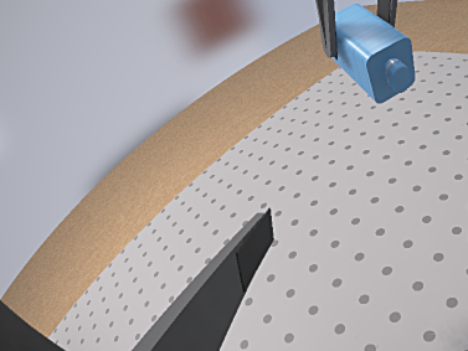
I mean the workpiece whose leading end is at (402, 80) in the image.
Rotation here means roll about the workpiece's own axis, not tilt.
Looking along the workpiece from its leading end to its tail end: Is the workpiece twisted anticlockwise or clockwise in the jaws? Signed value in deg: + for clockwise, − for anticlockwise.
-12.8
